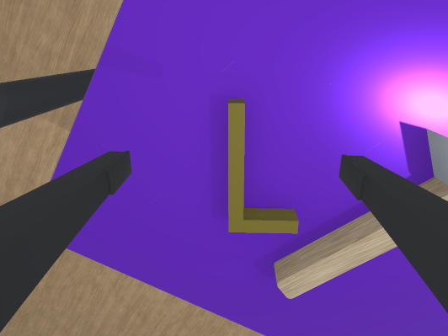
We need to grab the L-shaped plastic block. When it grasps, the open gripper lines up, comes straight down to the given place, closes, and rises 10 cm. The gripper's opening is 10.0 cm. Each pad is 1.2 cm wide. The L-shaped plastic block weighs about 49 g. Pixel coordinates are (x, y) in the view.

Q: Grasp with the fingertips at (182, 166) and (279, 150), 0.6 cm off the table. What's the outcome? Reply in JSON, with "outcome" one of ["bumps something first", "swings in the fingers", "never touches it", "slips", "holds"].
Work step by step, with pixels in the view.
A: Way in: clear.
The fingers overlap it by 1.2 cm from their tips.
Width at the pads: 1.6 cm
Once gripped, the pads press on it head-on.
Weight: about 49 g
Center of mass: (246, 183), 2.9 cm horizontally from the middle of where it's gripped
The pads can hold that.
Answer: {"outcome": "holds"}
